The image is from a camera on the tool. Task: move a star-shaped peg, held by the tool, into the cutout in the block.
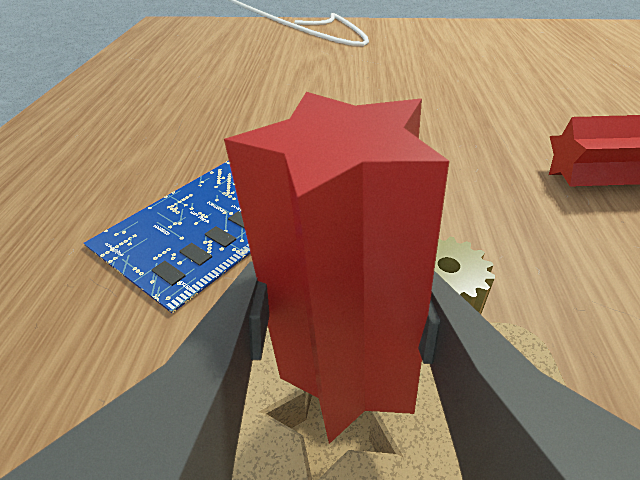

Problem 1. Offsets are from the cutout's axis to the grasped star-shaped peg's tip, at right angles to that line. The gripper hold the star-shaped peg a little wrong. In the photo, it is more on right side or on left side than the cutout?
Right side
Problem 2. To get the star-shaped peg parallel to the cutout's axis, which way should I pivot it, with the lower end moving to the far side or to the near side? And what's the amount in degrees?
Far side, 1°
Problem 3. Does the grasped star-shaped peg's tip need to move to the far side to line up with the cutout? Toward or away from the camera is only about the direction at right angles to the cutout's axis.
No
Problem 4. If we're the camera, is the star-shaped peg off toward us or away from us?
away from us
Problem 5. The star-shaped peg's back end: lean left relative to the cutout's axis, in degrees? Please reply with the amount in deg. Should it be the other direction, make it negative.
3
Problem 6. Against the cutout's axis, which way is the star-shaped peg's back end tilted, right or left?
Left
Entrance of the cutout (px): (334, 411)
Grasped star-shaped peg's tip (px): (350, 376)
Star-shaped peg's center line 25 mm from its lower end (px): (347, 309)
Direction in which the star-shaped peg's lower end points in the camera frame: [0.07, 0.76, 0.64]
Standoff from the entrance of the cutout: 12.6 mm
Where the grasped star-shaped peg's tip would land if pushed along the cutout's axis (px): (348, 401)
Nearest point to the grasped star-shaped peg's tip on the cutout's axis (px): (335, 386)
